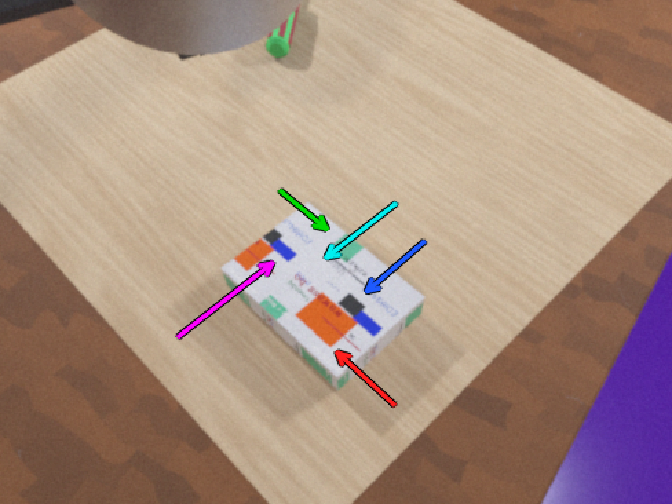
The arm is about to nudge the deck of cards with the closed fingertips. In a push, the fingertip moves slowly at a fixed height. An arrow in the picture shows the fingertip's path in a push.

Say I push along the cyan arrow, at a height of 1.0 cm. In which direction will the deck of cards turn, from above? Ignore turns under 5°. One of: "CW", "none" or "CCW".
CCW
